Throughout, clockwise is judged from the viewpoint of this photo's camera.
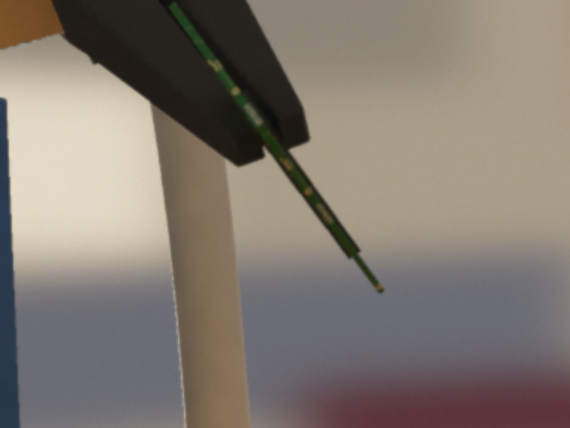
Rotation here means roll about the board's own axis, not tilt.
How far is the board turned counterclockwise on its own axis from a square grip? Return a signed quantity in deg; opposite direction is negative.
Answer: 19
